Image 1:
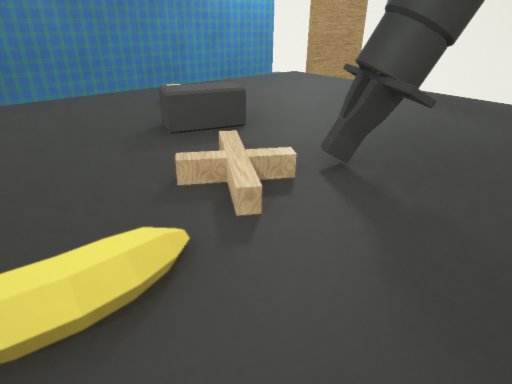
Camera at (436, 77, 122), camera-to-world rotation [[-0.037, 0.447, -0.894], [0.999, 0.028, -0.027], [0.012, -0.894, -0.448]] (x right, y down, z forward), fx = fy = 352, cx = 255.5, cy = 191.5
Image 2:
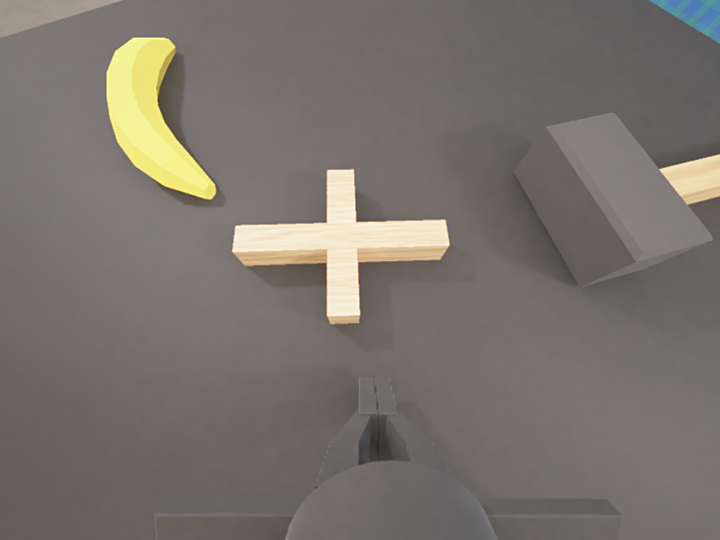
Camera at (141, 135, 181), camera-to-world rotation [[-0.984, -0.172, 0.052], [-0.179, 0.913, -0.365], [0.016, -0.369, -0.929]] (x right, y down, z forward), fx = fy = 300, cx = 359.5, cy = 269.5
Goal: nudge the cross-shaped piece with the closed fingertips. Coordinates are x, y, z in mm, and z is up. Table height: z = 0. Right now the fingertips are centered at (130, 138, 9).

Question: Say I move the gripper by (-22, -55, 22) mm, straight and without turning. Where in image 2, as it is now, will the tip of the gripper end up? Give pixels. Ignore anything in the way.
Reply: (435, 296)

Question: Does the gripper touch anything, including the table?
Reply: No.

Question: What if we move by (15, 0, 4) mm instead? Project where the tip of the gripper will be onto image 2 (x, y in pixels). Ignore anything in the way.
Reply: (344, 394)
